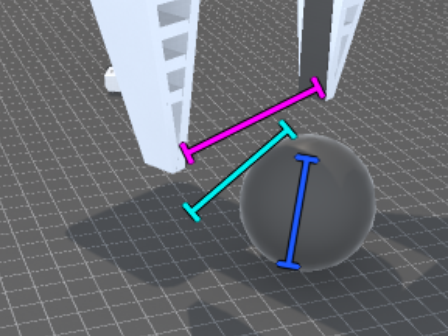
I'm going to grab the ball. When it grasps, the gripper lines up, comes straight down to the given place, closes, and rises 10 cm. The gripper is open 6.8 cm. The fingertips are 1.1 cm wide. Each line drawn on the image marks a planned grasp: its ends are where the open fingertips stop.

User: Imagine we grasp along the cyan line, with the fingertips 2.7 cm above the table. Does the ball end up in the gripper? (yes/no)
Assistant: no
